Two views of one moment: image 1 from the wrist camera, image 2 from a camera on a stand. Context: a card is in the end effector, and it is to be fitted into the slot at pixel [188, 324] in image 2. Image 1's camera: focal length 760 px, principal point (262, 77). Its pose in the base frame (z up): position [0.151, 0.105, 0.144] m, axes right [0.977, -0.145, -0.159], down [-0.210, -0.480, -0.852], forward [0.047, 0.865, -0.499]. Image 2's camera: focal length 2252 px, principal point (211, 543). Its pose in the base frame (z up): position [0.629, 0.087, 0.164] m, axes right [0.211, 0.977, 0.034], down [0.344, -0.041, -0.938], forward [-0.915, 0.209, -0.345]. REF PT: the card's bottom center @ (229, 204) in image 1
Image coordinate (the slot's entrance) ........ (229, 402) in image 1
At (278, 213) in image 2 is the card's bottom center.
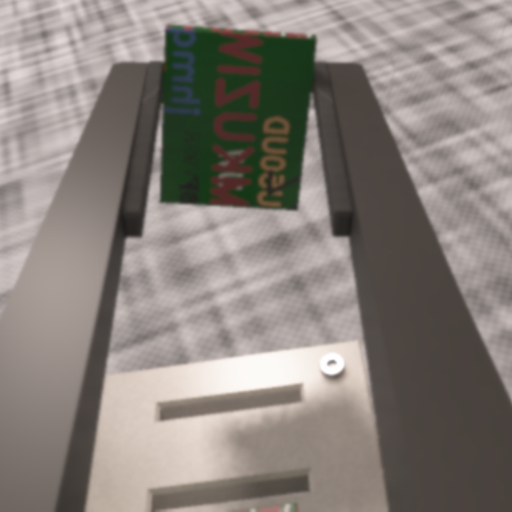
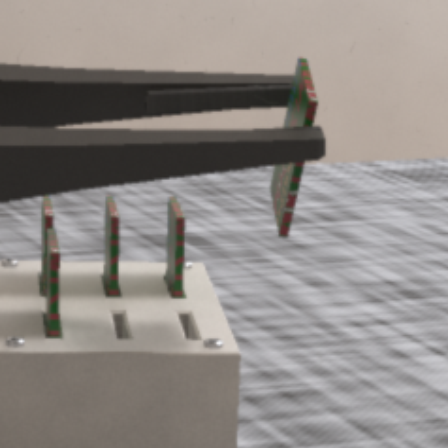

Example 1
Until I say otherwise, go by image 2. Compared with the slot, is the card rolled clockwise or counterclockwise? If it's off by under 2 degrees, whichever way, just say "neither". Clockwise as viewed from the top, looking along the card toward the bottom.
neither
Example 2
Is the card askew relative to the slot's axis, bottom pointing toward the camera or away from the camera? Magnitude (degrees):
away, 13 degrees
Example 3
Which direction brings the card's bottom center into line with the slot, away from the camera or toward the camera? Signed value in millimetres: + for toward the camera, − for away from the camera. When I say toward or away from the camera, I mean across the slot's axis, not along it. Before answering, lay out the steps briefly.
Image 2: bottom at (278, 213), slot at (188, 324)
Image 1: bottom at (229, 204), slot at (229, 402)
Let g be the gap along the axis, d the offset away from image 2's camera, and s the offset to the right in image 2
s ≈ 19.5 mm
In image 2 it looks 25.4 mm out along the axis: 0.97 g + 0.25 d = 25.4
In image 1 it looks 9.2 mm across the axis (right is positive): -0.94 d + 0.35 s = 9.2
Solving: g = 26.8 mm, d = -2.5 mm
Answer: -2.5
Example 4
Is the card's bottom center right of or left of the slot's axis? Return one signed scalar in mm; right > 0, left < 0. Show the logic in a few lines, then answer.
Bottom at (278, 213), slot at (188, 324)
Gap along the axis ≈ 27.0 mm
Pushed straight in, it lands at (273, 330)
Its miss has a component of 85.4 px right
Scale that way ≈ 4.39 px/mm
Offset = 85.4 / 4.39 = 19.5 mm
Answer: +19.5
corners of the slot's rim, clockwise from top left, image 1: (159, 405), (300, 386), (301, 399), (158, 419)
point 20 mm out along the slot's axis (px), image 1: (206, 321)
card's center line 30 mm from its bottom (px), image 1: (240, 43)
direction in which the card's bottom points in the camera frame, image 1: [-0.08, 0.92, 0.38]
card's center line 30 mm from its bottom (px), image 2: (306, 87)
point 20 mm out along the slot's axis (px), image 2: (190, 238)
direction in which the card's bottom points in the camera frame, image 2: [-0.18, 0.82, 0.54]
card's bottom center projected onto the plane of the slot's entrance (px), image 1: (254, 312)
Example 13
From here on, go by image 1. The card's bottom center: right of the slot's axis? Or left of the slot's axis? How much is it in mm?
right, 8.4 mm
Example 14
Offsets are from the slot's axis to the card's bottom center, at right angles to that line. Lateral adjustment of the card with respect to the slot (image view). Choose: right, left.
Left
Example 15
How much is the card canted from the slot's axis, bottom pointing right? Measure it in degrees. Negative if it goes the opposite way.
-15
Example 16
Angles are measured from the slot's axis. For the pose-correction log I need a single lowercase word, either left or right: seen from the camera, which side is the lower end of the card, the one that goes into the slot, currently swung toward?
left
